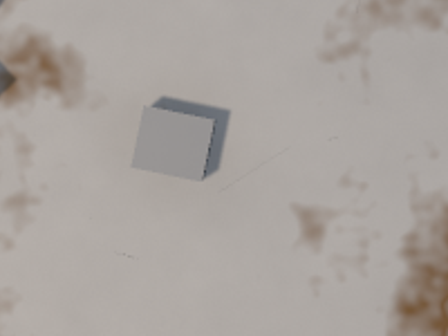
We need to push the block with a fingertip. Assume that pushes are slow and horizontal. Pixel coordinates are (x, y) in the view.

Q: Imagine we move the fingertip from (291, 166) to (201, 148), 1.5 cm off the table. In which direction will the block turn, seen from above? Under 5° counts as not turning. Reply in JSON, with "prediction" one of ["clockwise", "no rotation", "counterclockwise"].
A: {"prediction": "no rotation"}
